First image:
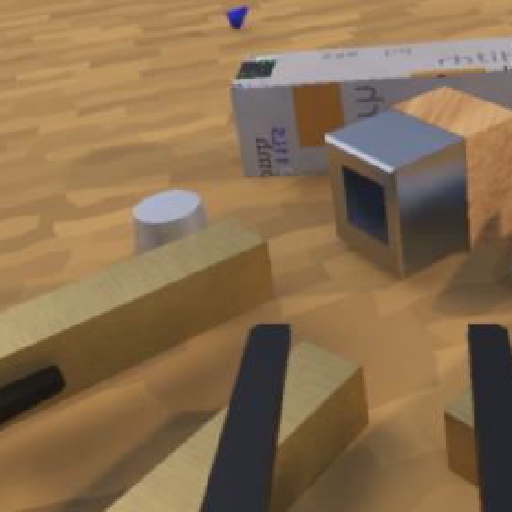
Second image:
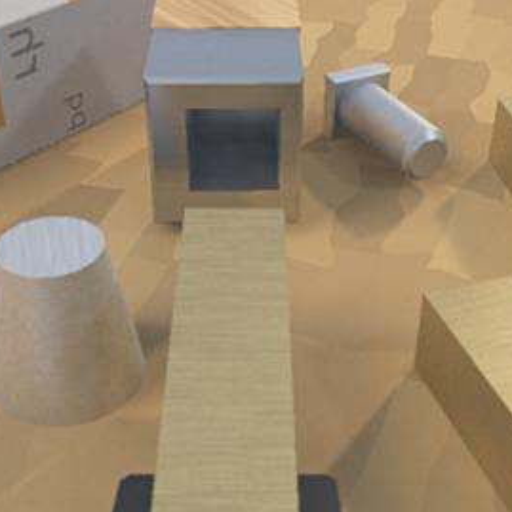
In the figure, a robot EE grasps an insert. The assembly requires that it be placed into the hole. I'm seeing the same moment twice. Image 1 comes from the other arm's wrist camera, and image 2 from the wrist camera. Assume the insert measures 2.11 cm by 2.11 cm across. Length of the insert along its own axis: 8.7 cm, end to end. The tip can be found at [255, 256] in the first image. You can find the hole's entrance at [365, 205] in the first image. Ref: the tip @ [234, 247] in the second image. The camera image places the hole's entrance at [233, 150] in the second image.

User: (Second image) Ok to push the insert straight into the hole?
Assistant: Yes. It's lined up and straight, so push it straight in.
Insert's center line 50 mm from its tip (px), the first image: [105, 323]
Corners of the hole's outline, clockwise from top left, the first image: [341, 164], [383, 186], [389, 247], [348, 222]
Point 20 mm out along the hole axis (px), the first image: [317, 227]
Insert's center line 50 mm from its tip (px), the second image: [230, 404]
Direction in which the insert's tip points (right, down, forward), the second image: [0.00, -0.59, 0.81]
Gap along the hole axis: 44.6 mm
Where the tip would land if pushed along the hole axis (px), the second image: [236, 149]
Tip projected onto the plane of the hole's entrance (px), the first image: [366, 205]
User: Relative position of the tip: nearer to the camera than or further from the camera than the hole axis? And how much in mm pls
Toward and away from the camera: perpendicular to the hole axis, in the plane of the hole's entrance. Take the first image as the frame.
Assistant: Nearer, 0.6 mm
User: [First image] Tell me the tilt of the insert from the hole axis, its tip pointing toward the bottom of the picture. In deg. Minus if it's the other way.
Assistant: 0
